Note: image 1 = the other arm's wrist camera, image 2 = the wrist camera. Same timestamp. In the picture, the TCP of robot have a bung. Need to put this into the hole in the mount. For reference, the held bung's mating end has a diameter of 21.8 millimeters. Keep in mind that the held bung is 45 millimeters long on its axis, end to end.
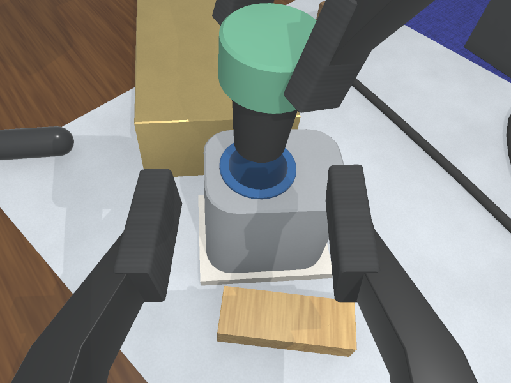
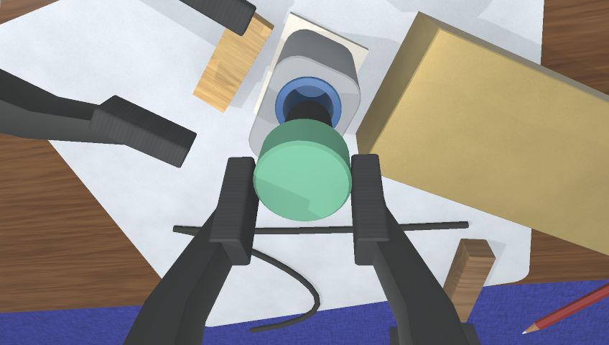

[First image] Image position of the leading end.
[259, 142]
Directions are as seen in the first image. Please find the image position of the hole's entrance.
[258, 165]
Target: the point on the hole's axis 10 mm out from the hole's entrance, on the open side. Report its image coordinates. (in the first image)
[260, 148]
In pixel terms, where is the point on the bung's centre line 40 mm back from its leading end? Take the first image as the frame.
[272, 48]
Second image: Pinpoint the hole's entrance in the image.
[308, 110]
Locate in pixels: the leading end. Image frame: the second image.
[308, 121]
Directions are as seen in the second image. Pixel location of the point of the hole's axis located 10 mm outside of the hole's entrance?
[306, 120]
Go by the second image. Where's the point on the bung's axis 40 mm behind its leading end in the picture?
[303, 176]
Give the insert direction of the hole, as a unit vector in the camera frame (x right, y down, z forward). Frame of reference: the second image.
[0.05, -0.56, 0.82]
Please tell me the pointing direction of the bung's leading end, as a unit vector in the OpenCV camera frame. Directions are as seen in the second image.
[0.05, -0.56, 0.82]
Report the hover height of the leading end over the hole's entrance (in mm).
12.1 mm
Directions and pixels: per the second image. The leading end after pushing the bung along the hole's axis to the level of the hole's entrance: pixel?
[309, 109]
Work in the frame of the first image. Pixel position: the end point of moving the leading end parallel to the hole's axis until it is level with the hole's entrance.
[256, 163]
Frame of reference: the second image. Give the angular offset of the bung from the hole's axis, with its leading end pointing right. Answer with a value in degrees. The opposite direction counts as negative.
0
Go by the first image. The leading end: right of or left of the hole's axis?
left
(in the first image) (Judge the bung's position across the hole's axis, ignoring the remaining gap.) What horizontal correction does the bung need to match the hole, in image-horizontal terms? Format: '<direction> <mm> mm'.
right 0.7 mm
